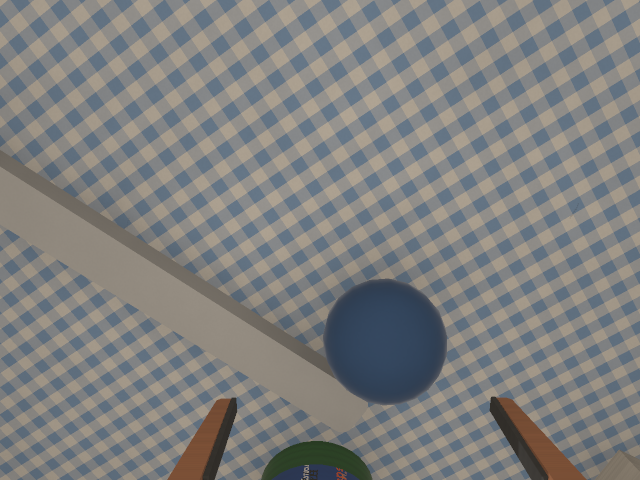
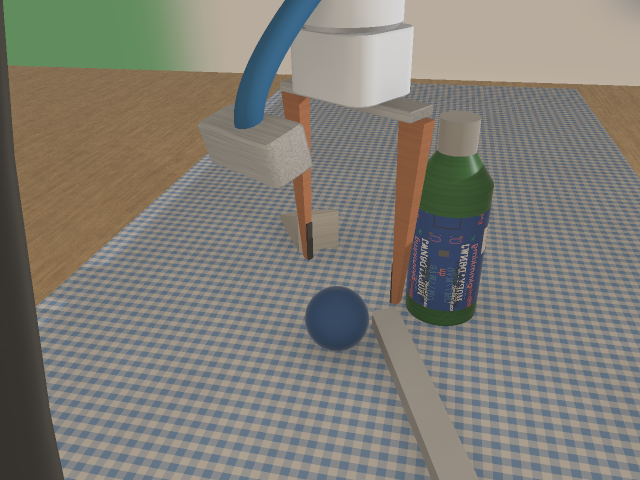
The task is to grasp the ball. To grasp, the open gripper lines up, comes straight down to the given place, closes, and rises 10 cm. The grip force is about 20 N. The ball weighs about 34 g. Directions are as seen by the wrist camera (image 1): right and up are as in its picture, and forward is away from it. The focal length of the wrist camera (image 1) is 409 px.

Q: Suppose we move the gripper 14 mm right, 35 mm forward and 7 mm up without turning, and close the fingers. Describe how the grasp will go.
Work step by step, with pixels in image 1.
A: Open fingertips: (292, 349) and (488, 348)
Their height above the table: 28 mm
Way in: clear.
The fingers overlap it by 20 mm from their tips.
Width at the pads: 45 mm
Once gripped, the pads press on it about 10° from head-on.
Weight: about 34 g
Center of mass: (383, 339), 2 mm horizontally from the middle of where it's gripped
The pads can hold that.
Answer: It's held firmly, and lifts cleanly.
